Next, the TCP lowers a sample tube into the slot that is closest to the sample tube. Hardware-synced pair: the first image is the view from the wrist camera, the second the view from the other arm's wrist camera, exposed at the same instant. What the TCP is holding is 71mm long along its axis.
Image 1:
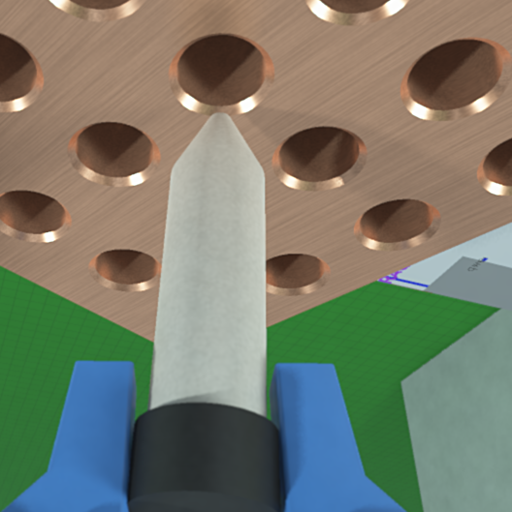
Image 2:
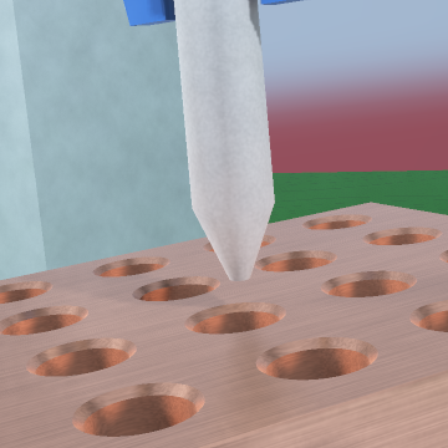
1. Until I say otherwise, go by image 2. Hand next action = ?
Swing the sample tube's back end 2 deg to the left, pivoting on its tip. Shift the sample tube 1.8 mm to the left and 4.7 mm toward the viewer. Then guide it straight in.

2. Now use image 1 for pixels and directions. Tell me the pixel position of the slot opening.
[221, 77]

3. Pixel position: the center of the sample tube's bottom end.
[220, 120]

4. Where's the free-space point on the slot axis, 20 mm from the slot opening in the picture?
[221, 156]

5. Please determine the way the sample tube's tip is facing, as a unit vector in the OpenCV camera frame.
[0.07, -0.80, 0.60]

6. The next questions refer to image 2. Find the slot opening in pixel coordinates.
[235, 317]

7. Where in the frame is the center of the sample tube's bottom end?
[239, 278]

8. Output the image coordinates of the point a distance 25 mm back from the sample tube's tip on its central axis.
[228, 150]

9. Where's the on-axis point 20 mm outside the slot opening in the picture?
[222, 213]

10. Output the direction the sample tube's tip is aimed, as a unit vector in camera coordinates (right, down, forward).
[0.09, 1.00, 0.03]

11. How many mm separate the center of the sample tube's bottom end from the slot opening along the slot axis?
6.1 mm

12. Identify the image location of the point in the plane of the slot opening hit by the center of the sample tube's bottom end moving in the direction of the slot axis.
[243, 309]

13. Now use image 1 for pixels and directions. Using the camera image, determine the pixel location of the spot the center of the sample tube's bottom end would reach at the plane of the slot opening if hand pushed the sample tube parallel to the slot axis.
[220, 98]
